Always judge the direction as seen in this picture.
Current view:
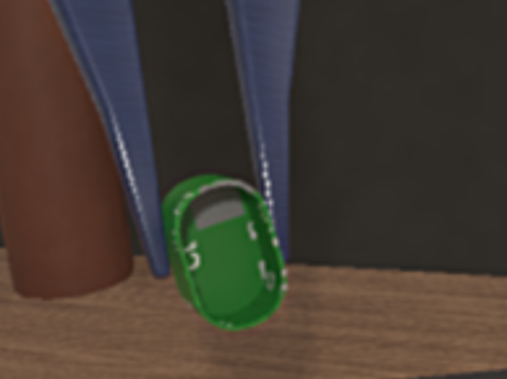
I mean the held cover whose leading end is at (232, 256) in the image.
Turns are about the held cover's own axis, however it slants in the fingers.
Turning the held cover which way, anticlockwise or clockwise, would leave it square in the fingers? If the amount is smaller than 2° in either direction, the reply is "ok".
clockwise
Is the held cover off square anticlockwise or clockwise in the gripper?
anticlockwise
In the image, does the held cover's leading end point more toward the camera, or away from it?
toward
